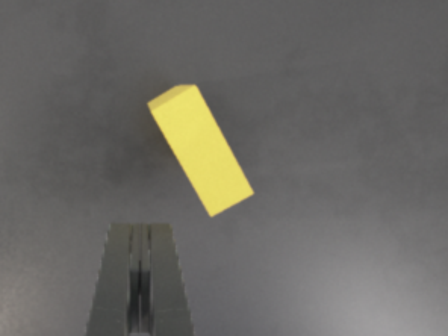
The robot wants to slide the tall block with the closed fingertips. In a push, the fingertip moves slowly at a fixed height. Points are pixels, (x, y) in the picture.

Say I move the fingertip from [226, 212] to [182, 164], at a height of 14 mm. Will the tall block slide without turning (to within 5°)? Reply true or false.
false
